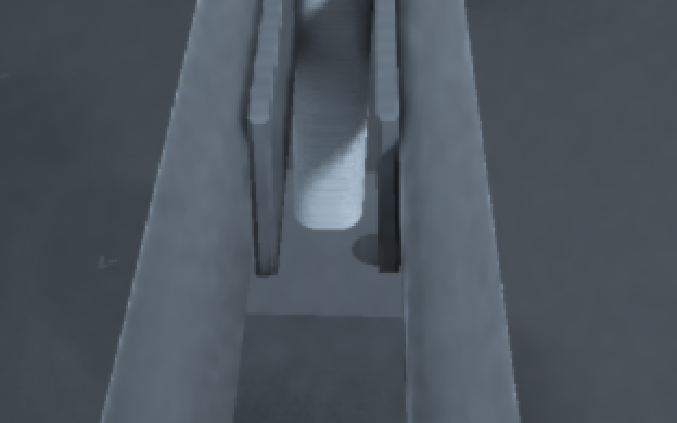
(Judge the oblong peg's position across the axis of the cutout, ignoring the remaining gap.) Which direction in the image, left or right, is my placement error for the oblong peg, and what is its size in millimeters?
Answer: Left, 6.9 mm

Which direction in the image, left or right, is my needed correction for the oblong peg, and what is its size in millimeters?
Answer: Right, 6.9 mm

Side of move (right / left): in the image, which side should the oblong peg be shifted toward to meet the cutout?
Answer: Right

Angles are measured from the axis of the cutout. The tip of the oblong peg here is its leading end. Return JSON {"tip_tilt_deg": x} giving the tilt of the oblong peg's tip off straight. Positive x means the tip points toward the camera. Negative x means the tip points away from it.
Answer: {"tip_tilt_deg": -9}

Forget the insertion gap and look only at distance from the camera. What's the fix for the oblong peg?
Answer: Move it away from the camera.

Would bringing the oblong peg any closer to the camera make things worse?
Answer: Yes

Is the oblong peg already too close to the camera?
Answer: Yes
